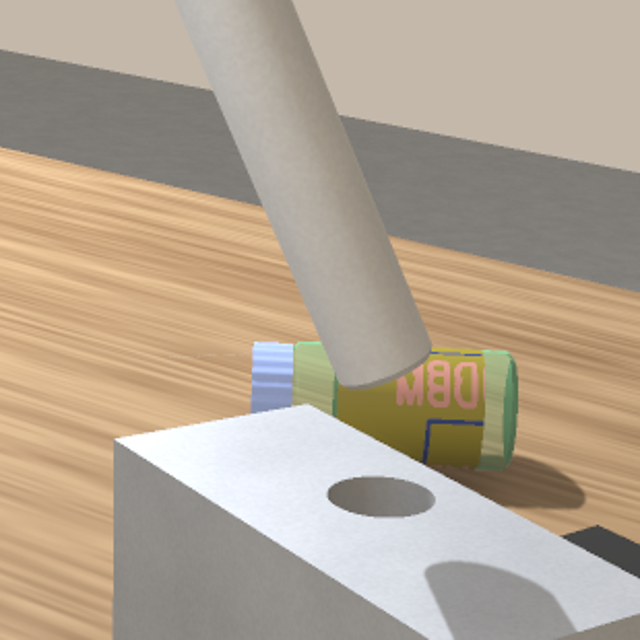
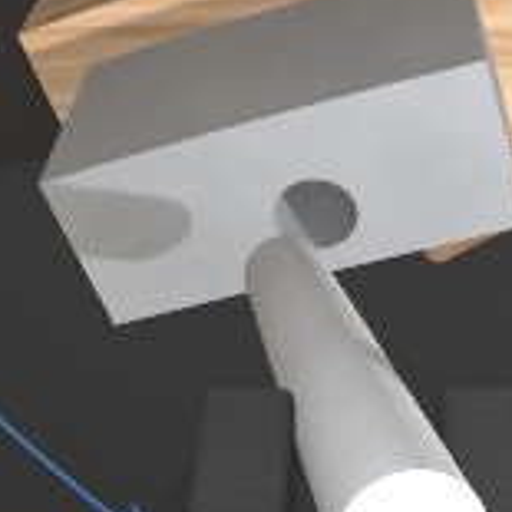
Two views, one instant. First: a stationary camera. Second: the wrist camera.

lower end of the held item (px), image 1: (388, 369)
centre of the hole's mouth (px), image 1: (381, 496)
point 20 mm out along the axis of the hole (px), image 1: (390, 364)
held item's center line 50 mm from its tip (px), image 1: (240, 18)
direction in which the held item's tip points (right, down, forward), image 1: [0.37, 0.86, 0.35]
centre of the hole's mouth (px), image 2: (315, 215)
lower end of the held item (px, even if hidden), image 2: (284, 273)
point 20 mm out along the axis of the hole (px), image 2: (311, 280)
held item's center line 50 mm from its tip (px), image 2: (324, 359)
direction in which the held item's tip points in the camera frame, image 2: [-0.17, -0.30, 0.94]
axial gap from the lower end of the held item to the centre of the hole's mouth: 20.8 mm
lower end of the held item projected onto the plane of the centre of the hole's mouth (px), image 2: (290, 205)
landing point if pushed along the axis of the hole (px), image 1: (378, 509)

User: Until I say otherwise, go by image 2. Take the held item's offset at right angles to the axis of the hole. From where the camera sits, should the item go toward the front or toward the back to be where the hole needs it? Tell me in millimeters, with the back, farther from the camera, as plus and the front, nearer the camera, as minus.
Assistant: +1.6 mm

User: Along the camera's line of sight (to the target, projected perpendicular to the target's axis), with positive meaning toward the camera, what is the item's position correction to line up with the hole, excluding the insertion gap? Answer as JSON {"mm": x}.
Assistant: {"mm": -1.6}

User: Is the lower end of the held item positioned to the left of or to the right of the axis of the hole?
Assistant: left

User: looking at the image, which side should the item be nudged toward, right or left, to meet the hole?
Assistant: right

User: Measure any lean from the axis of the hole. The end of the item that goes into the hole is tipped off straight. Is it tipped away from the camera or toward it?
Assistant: away

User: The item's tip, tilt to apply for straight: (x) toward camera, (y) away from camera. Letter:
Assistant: x

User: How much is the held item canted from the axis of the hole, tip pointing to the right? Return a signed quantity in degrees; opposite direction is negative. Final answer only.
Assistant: -7.6

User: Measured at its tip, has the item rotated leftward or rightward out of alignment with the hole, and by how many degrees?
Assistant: Leftward, 7.6°
